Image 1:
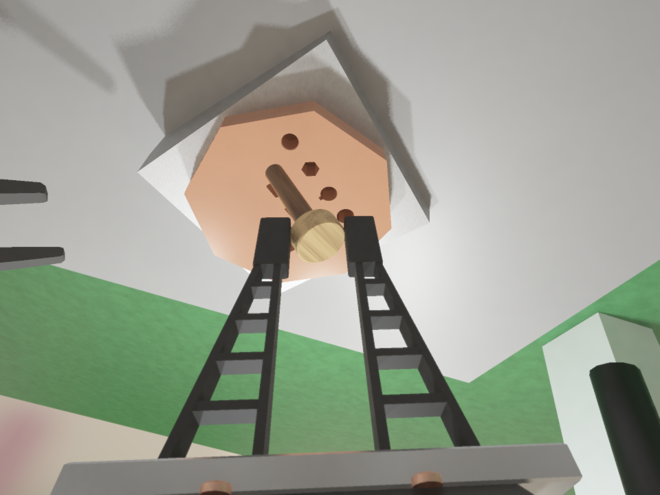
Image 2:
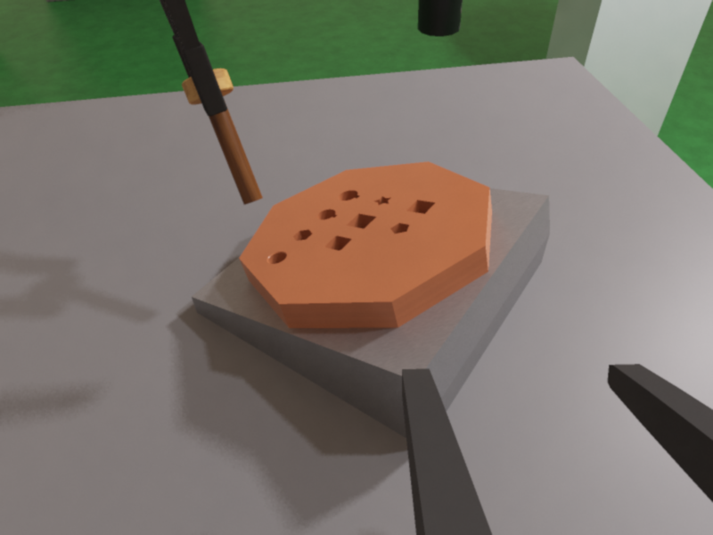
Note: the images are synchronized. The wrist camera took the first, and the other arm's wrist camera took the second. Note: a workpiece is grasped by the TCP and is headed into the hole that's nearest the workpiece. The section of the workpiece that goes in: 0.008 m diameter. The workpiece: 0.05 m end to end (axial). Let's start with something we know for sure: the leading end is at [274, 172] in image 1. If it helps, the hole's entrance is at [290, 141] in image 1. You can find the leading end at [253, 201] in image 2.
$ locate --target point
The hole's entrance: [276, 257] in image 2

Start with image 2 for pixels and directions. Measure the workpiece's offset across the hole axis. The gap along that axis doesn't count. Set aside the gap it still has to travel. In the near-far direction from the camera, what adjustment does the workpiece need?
Move it farther from the camera.
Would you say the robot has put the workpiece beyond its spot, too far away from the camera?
No
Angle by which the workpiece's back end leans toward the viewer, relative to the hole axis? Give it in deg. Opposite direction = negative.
-22.7
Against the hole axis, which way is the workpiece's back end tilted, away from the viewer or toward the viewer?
away
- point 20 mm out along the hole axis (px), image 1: [288, 161]
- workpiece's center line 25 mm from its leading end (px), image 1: [295, 203]
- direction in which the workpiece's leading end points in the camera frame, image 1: [-0.42, -0.60, 0.68]
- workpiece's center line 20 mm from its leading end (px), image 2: [234, 153]
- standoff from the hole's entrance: 32 mm
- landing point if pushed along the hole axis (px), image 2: [277, 264]
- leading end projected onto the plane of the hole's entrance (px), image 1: [279, 139]
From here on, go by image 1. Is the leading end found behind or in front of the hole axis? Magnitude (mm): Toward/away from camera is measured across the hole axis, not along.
0 mm
